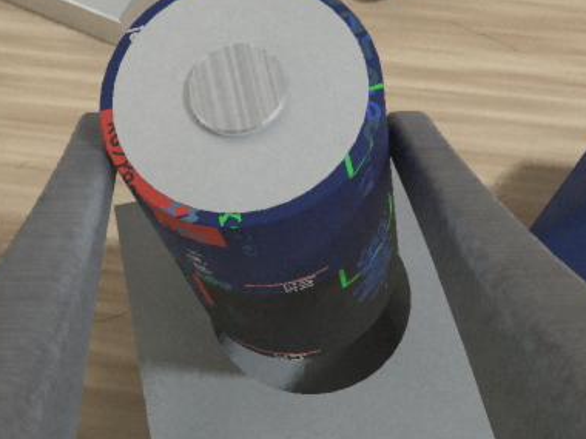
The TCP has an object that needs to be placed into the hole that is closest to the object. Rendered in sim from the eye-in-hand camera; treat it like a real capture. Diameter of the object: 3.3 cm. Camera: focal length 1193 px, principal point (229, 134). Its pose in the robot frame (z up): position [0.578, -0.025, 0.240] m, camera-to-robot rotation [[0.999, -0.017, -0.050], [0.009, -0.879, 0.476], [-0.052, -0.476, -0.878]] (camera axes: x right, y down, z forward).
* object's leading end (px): (295, 258)
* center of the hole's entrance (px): (308, 294)
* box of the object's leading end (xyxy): [194, 165, 397, 359]
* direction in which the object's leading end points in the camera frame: [0.16, 0.41, 0.90]
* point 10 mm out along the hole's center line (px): (308, 273)
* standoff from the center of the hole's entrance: 17.6 mm
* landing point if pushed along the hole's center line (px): (295, 297)
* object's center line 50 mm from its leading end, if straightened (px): (293, 103)

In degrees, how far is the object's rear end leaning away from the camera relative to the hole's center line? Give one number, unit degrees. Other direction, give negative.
-4

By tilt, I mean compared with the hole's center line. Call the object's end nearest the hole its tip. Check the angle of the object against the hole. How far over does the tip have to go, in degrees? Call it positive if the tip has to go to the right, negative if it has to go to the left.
-6°

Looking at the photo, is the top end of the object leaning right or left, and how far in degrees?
Left, 6°

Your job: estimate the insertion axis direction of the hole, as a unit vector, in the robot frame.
[0.00, 0.00, -1.00]

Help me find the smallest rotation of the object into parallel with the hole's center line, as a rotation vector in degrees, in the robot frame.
[-4, 6, 0]

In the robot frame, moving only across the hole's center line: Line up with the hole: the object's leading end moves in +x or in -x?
+x
